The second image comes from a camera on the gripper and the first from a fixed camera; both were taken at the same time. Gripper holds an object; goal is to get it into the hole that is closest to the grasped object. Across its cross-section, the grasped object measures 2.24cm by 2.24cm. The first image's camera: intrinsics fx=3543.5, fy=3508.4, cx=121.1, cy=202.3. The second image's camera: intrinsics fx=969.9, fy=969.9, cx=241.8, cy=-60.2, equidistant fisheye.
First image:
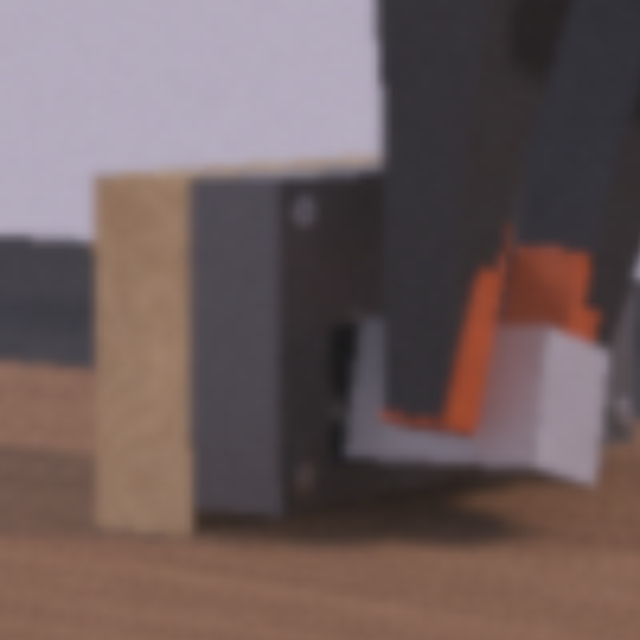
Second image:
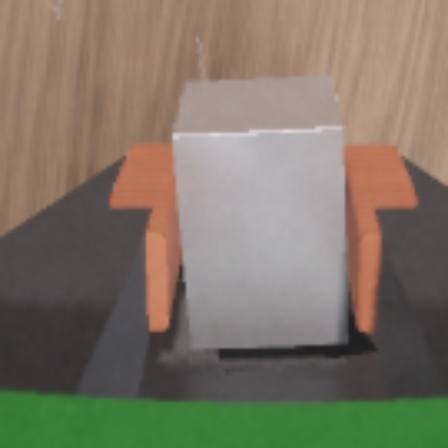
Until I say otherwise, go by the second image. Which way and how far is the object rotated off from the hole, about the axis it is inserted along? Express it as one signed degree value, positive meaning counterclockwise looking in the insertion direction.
-15°
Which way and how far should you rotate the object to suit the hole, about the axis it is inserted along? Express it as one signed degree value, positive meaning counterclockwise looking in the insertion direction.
+15°
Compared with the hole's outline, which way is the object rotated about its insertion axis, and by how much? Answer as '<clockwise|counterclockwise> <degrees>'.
clockwise 15
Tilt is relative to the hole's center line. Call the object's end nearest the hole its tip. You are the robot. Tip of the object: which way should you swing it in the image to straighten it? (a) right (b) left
b
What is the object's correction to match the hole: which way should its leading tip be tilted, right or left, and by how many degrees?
Left, 4 degrees
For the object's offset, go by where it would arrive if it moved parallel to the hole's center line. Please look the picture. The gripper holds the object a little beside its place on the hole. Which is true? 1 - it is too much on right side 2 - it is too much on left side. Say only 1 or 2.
2
